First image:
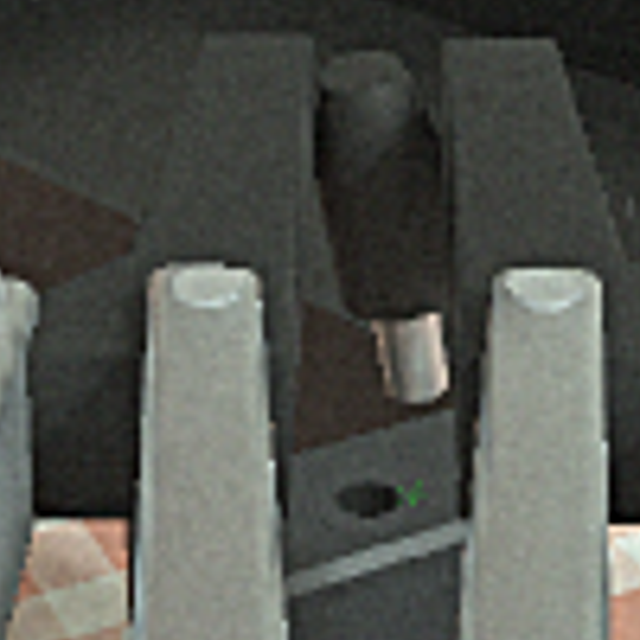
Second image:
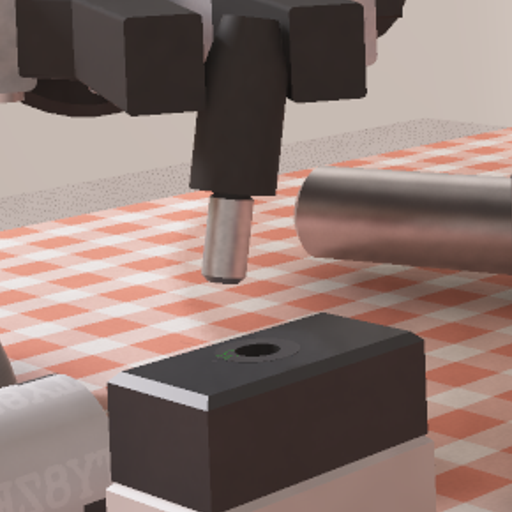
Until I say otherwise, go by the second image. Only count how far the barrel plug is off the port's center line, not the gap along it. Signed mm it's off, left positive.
4 mm
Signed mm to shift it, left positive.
-4 mm
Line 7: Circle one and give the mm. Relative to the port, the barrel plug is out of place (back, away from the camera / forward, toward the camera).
Forward, toward the camera, 3 mm
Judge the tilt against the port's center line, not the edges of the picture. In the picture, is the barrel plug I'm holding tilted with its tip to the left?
Yes
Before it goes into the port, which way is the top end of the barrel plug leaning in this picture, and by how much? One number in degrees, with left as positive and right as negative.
-8°
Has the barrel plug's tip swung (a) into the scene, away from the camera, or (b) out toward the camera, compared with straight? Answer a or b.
b
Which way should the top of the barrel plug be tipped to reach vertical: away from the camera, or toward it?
toward
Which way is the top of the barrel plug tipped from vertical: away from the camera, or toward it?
away
